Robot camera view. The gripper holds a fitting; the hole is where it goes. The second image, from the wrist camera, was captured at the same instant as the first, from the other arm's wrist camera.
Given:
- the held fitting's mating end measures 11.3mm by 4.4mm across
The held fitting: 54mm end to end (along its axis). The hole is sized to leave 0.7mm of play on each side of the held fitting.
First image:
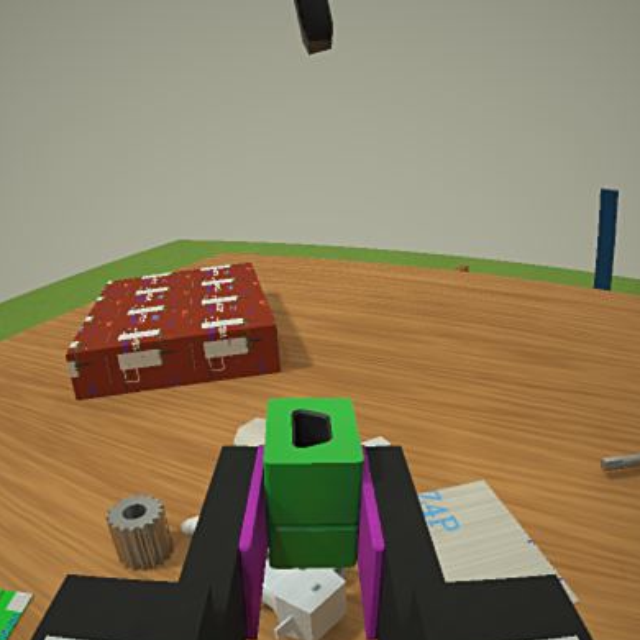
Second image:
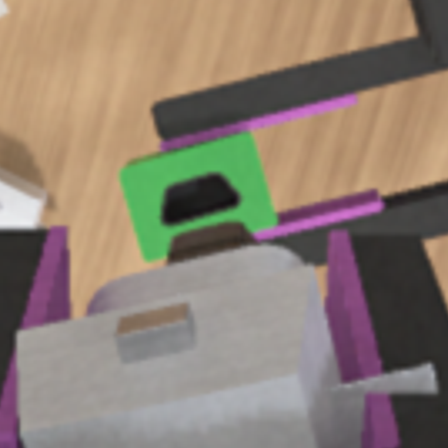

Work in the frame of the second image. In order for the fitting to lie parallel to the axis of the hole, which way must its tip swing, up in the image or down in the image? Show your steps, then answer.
Tip at (211, 239)
30 mm back along its center line: (201, 356)
If it were straight, that would be at (213, 286)
The difference has a component of 71.0 px down in the image
At about 11.58 px/mm, that's 71.0 / 11.58 = 6.1 mm
Its rear end leans asin(6.1 / 30) = 12° that way, so its tip points up in the image
Answer: Down

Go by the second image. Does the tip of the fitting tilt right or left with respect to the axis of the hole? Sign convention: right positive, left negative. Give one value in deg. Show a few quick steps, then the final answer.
Tip at (211, 239)
30 mm back along its center line: (201, 356)
If it were straight, that would be at (213, 286)
The difference has a component of 12.1 px left
At about 11.78 px/mm, that's 12.1 / 11.78 = 1.0 mm
Its rear end leans asin(1.0 / 30) = 2° that way, so its tip points right
Answer: 2

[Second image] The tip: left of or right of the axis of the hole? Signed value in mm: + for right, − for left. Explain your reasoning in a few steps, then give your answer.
Tip at (211, 239), hole at (197, 197)
Gap along the axis ≈ 61.8 mm
Pushed straight in, it lands at (208, 188)
Its miss has a component of 11.0 px right
Scale that way ≈ 6.18 px/mm
Offset = 11.0 / 6.18 = 1.8 mm
Answer: 1.8

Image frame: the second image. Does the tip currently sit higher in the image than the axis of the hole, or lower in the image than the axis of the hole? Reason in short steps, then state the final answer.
Tip at (211, 239), hole at (197, 197)
Gap along the axis ≈ 61.8 mm
Pushed straight in, it lands at (208, 188)
Its miss has a component of 9.1 px up in the image
Scale that way ≈ 6.19 px/mm
Offset = 9.1 / 6.19 = 1.5 mm
Answer: Higher
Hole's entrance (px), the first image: (311, 427)
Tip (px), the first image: (320, 46)
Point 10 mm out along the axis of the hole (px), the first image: (311, 374)
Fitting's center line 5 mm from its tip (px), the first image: (313, 15)
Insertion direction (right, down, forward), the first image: [0.00, 0.90, 0.44]
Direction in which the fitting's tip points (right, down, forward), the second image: [0.02, -0.24, 0.97]
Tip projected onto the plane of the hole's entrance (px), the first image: (317, 433)
